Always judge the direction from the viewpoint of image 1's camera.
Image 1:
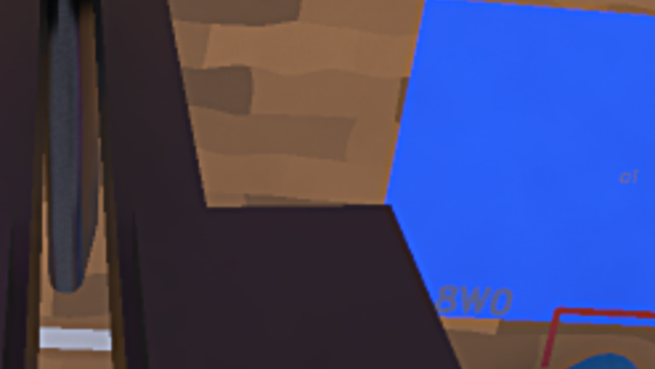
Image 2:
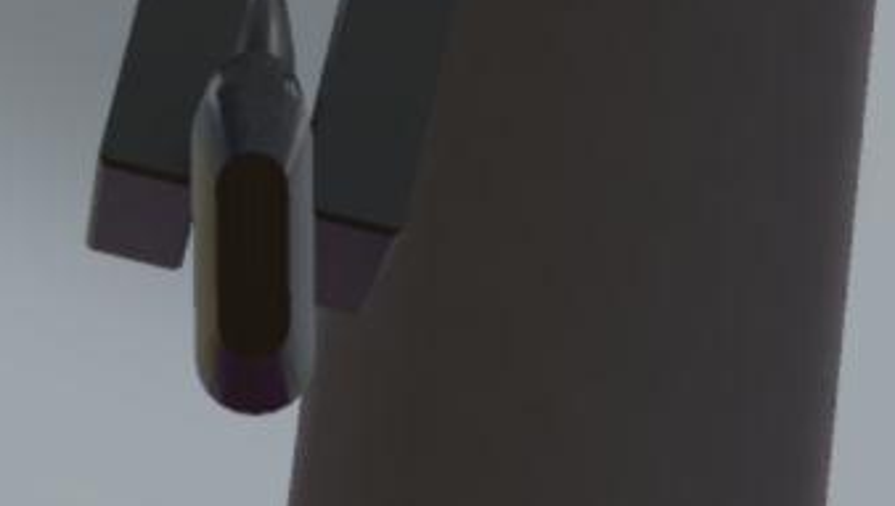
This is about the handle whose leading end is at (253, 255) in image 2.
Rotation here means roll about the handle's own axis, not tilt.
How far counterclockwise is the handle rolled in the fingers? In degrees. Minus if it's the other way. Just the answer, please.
-15

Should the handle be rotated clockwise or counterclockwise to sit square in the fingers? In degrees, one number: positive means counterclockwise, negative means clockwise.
+15
